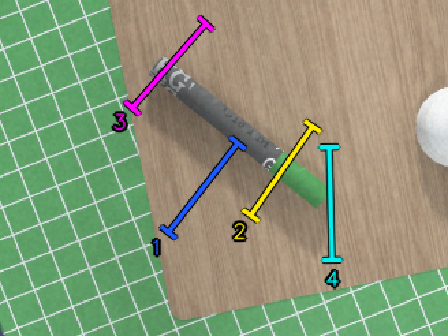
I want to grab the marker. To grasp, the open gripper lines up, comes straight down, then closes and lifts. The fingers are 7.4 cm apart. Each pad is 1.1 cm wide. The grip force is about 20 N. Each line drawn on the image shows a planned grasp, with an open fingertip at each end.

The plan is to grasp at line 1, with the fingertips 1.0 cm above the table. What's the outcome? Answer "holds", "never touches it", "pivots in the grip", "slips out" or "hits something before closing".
hits something before closing
